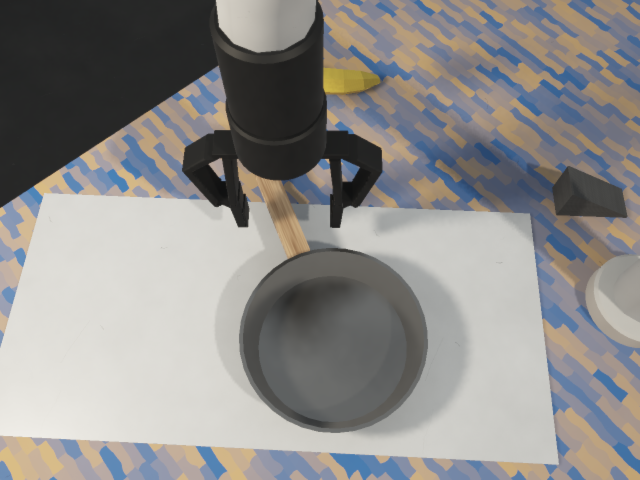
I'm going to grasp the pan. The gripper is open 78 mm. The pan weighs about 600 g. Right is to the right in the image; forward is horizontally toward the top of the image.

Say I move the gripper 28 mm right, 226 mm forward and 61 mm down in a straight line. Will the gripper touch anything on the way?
Yes
